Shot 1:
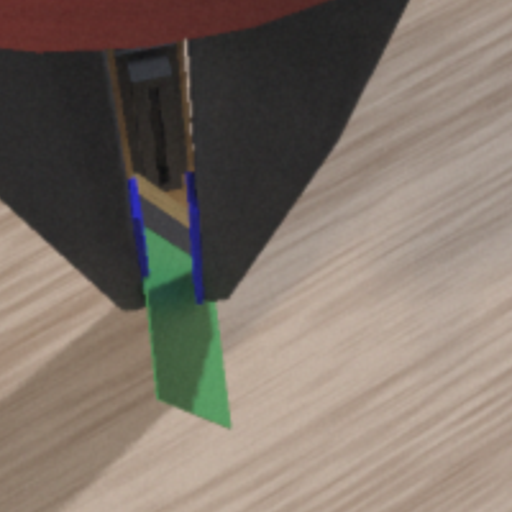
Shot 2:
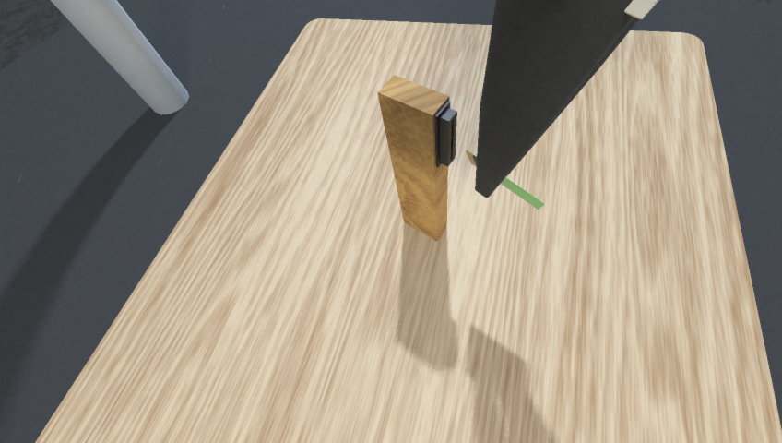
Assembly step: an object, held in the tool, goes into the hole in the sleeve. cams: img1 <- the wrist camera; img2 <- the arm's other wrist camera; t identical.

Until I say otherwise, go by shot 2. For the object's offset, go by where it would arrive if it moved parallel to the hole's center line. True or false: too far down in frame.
True
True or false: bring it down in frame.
False
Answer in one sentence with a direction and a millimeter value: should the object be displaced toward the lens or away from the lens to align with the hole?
It should be displaced 5 mm toward the lens.
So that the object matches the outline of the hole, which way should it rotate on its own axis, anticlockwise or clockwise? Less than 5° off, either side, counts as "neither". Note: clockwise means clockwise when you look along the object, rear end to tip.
clockwise
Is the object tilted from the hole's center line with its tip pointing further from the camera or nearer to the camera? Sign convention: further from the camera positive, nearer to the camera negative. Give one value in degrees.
-4
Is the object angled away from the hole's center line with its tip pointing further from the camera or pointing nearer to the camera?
nearer
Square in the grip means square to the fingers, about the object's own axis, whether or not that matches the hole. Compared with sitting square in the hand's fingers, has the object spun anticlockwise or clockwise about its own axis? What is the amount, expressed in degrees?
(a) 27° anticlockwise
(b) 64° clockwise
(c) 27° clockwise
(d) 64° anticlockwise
a
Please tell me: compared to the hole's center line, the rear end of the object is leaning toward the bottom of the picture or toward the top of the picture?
down
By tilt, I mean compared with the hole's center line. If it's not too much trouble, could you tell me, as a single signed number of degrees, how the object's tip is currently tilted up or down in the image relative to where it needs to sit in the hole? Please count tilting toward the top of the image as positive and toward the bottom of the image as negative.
+10°
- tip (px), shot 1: (171, 200)
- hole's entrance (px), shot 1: (159, 139)
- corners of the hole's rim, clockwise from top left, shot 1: (148, 90), (158, 88), (169, 183), (160, 184)
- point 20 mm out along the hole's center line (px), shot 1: (179, 225)
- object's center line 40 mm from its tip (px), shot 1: (194, 404)
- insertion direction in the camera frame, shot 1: [-0.18, -0.85, 0.49]
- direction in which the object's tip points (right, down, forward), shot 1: [-0.10, -0.93, 0.35]
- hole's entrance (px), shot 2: (452, 141)
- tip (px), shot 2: (468, 157)
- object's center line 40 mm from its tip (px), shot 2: (537, 204)
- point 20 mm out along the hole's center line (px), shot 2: (488, 157)
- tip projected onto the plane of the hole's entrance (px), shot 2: (452, 149)
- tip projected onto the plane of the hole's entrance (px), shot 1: (161, 159)
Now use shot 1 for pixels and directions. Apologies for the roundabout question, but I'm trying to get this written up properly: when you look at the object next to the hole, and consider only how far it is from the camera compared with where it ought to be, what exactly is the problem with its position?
It's too far from the camera
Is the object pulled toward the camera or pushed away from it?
pushed
